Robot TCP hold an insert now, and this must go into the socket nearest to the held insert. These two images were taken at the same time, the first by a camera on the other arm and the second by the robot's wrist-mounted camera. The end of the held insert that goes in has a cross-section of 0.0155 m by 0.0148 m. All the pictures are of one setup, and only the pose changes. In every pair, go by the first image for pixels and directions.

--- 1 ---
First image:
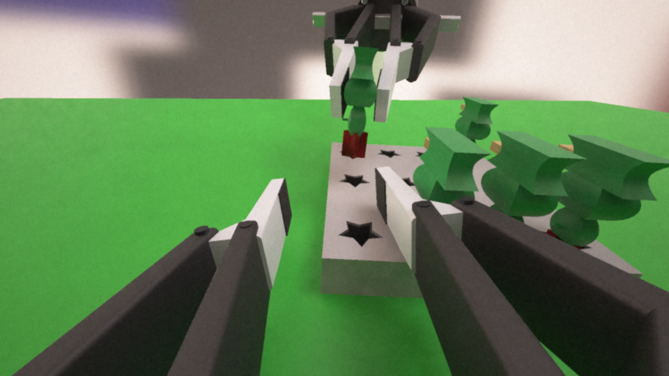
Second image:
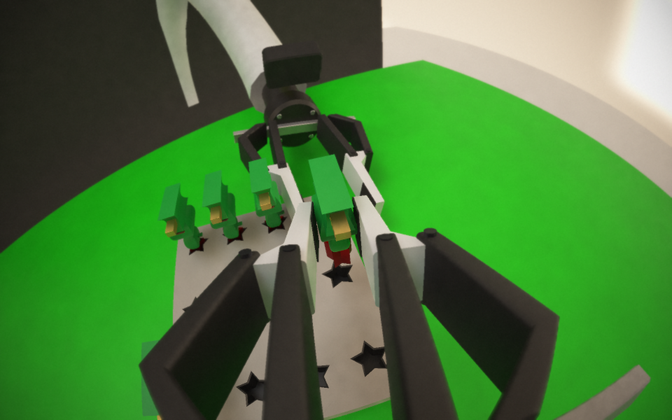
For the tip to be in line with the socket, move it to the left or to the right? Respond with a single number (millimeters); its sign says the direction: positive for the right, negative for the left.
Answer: +2.3

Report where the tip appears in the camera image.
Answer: (353,155)

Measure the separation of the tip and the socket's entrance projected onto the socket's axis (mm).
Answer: 17.6 mm

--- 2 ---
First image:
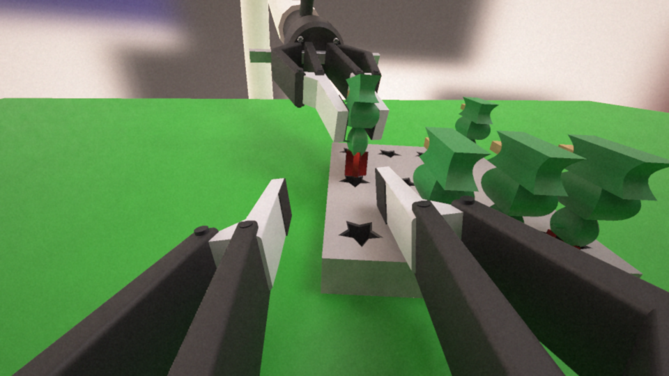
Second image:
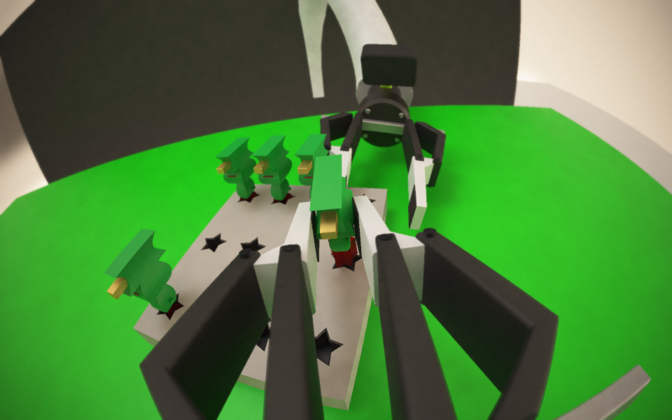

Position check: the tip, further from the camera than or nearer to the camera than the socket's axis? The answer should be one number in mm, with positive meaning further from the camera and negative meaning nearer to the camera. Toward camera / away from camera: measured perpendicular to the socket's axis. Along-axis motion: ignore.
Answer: +2.2

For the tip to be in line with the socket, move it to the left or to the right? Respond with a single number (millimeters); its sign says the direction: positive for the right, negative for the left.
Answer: +0.2

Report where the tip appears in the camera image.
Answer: (354,174)

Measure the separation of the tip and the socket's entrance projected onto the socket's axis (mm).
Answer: 3.1 mm

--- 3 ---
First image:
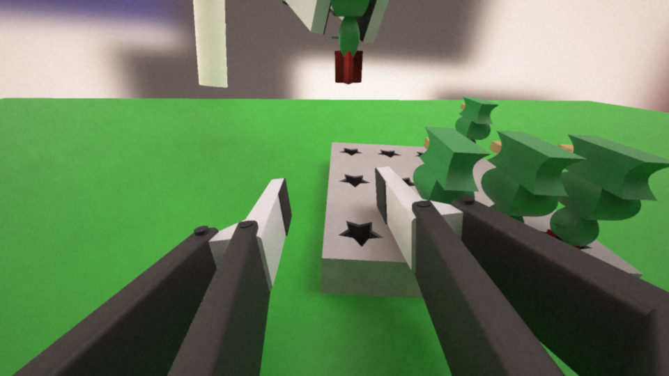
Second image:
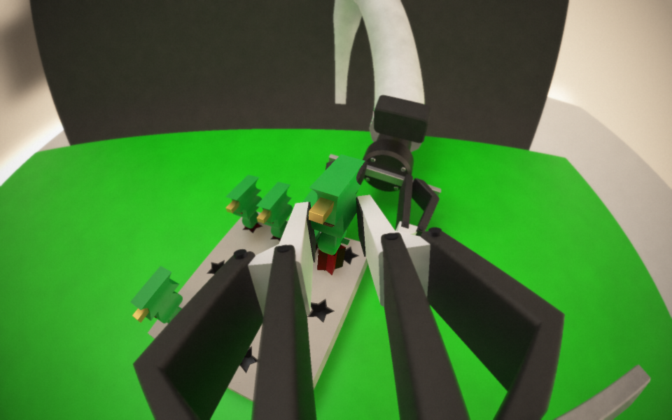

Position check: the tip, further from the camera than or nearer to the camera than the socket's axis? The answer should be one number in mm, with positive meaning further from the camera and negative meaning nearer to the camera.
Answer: +0.5

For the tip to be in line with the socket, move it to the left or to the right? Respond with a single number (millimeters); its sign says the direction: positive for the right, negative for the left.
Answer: +8.7

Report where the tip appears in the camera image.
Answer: (348,82)

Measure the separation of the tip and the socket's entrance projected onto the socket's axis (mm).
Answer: 62.9 mm

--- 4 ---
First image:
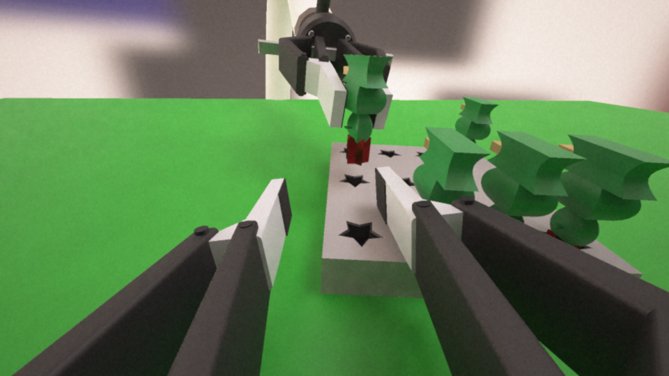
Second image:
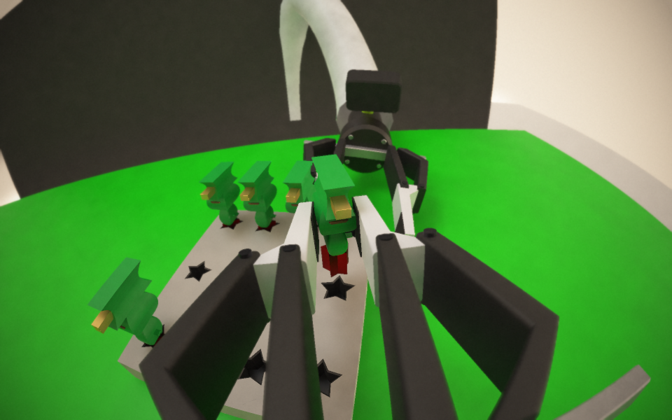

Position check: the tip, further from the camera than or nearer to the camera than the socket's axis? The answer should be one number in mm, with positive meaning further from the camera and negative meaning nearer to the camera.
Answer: -2.6

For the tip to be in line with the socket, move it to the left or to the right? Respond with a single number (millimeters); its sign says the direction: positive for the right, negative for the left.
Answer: -0.2

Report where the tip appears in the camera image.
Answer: (356,161)

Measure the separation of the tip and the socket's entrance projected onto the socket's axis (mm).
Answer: 14.7 mm
